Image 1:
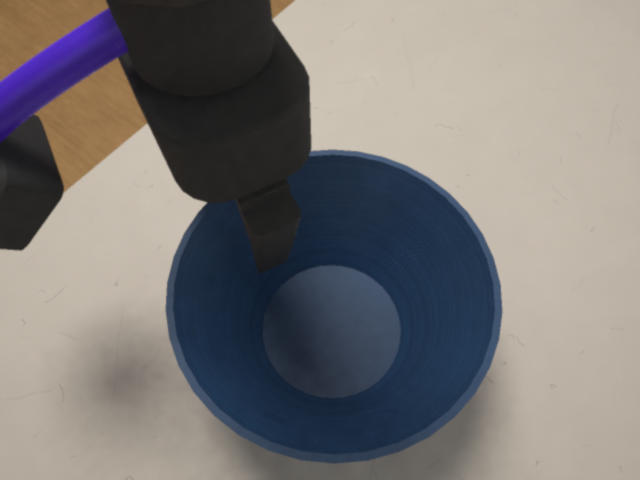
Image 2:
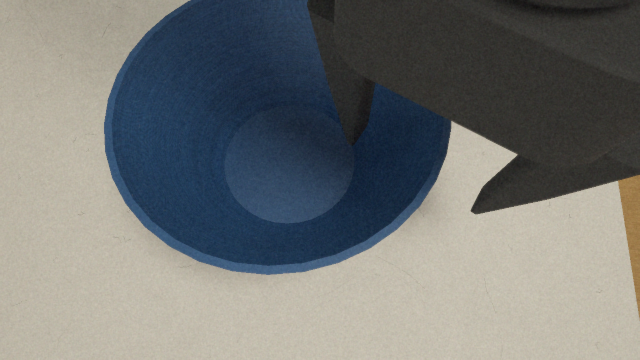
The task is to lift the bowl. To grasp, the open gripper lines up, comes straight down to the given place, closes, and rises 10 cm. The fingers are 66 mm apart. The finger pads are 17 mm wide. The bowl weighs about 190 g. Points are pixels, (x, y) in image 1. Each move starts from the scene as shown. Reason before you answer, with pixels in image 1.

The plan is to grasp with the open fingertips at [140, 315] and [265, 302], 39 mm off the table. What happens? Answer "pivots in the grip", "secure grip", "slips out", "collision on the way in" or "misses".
Way in: clear.
The fingers overlap it by 31 mm from their tips.
Width at the pads: 21 mm
Once gripped, the pads press on it about 15° from head-on.
Weight: about 190 g
Center of mass: [332, 311], 70 mm horizontally from the middle of where it's gripped
That's more twist than the pads can resist.
Answer: pivots in the grip

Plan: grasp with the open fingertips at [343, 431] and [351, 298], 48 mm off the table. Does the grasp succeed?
Way in: a finger hits the bowl at [359, 437].
Answer: No.
